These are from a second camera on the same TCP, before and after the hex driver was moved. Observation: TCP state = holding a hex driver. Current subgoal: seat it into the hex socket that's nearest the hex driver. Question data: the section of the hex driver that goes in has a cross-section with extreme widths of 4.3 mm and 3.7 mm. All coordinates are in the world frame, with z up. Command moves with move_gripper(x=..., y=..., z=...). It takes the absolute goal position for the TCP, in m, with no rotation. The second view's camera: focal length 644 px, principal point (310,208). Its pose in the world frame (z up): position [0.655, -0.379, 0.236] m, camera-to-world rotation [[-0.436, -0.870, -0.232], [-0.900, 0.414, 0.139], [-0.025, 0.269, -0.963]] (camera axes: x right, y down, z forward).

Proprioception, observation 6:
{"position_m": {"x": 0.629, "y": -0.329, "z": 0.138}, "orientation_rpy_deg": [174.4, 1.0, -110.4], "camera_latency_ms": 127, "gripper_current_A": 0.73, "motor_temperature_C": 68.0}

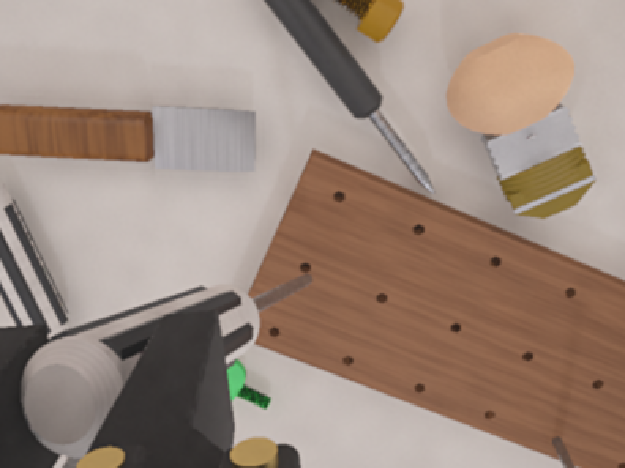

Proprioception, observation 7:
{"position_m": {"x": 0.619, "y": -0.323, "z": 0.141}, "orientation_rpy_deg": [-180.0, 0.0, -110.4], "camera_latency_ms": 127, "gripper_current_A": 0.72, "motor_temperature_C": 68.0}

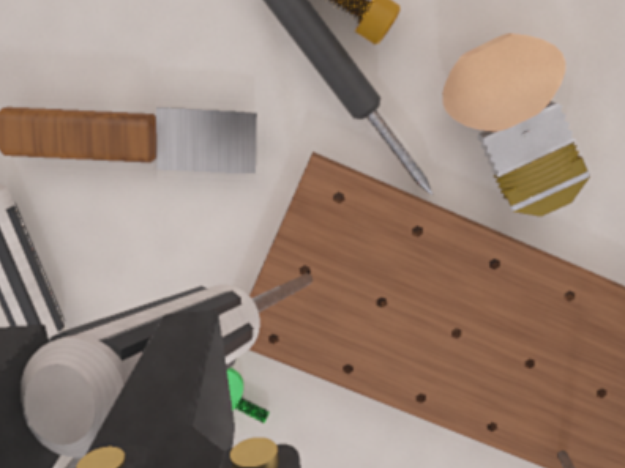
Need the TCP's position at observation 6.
{"x": 0.629, "y": -0.329, "z": 0.138}

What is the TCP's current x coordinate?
0.619

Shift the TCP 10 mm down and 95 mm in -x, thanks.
move_gripper(x=0.524, y=-0.323, z=0.131)

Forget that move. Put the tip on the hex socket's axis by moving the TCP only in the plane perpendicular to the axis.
move_gripper(x=0.618, y=-0.321, z=0.141)
